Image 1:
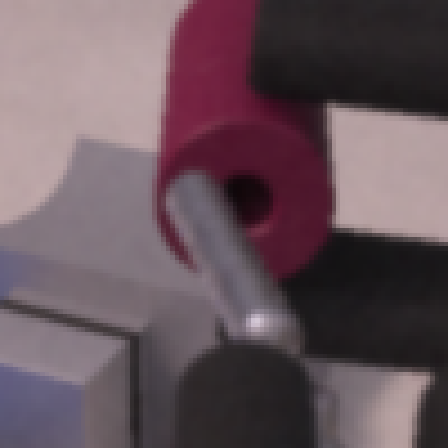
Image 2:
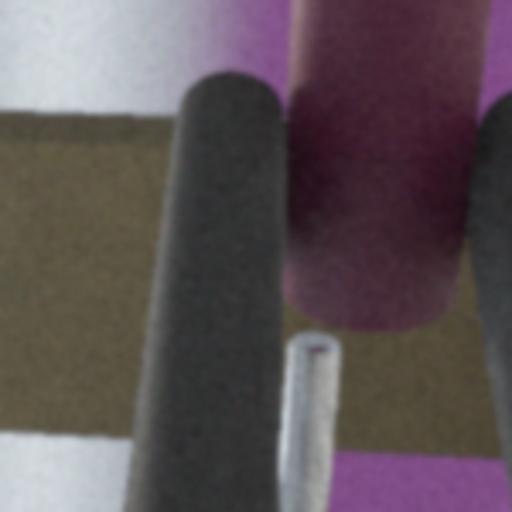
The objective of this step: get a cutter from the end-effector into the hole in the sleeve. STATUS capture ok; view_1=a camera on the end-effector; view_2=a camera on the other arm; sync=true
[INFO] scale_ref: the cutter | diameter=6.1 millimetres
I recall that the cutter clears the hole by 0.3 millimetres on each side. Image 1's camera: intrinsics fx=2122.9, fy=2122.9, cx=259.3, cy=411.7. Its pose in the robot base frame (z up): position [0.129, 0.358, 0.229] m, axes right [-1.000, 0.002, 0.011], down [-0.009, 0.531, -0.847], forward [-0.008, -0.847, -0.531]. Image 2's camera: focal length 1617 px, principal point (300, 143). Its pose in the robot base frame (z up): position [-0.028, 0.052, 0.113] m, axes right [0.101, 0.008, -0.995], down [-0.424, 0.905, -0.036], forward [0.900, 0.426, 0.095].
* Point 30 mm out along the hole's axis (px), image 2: (348, 501)
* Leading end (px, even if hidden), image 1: (193, 196)
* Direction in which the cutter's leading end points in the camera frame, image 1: [-0.23, -0.47, 0.85]
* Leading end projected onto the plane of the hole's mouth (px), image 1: (195, 157)
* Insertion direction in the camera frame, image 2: [0.06, -0.90, -0.43]
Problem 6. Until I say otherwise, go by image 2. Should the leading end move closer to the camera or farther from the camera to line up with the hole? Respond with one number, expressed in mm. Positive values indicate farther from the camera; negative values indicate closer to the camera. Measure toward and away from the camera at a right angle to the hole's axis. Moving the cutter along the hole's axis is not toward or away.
-6
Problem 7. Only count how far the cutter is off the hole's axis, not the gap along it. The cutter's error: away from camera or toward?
Away from the camera.
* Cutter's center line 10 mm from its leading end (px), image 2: (309, 419)
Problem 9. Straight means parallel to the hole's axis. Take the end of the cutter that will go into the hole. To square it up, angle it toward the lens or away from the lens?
Toward the lens
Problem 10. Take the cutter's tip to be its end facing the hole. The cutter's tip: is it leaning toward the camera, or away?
away
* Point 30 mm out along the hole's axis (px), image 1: (243, 321)
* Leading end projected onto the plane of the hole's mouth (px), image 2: (321, 257)
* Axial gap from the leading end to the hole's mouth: 11 mm
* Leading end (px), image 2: (315, 339)
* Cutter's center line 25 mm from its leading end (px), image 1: (246, 296)
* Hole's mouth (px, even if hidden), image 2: (366, 286)
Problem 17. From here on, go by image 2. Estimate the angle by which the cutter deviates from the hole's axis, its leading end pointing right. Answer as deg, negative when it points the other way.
0
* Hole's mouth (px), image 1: (244, 205)
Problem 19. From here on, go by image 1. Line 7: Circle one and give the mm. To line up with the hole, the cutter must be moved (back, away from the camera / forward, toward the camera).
Back, away from the camera, 5 mm
